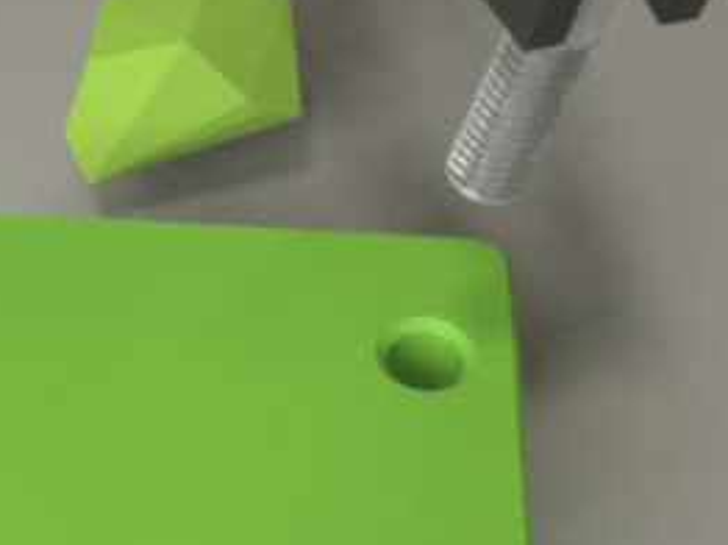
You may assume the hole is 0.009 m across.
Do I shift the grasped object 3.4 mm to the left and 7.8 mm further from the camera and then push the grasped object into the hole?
Not yet. Tilt the grasped object's tail end 13.1° to the left, pivoting on its tip. Then make that move, and push it straight in.
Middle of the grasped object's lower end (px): (483, 176)
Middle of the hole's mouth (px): (425, 353)
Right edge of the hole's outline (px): (464, 359)
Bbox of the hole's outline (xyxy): [386, 324, 464, 383]
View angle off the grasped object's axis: 49.7°
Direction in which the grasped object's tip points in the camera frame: [-0.25, 0.67, 0.70]
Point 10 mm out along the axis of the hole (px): (433, 293)
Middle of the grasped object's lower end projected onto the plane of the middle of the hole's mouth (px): (448, 409)
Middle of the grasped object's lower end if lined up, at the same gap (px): (455, 120)
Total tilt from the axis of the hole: 13.1°
